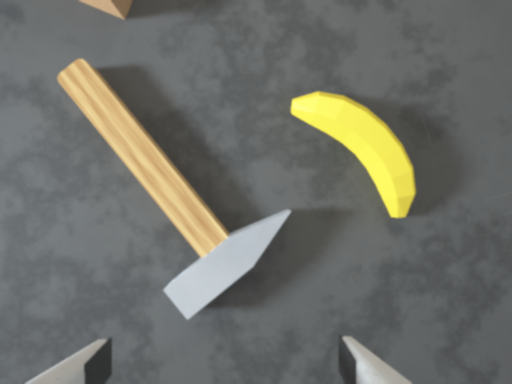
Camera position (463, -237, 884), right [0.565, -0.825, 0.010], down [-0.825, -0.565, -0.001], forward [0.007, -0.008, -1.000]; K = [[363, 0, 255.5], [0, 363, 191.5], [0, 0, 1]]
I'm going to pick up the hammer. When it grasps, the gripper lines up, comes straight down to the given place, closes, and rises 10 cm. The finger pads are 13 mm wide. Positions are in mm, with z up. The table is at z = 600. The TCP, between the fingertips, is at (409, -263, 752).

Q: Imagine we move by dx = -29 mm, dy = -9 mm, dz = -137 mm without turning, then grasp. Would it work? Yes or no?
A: No

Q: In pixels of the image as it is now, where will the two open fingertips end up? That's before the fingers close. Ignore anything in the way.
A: (172, 311) and (283, 310)

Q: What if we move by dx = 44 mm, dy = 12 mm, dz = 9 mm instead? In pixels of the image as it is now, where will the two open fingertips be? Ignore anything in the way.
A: (147, 240) and (388, 238)
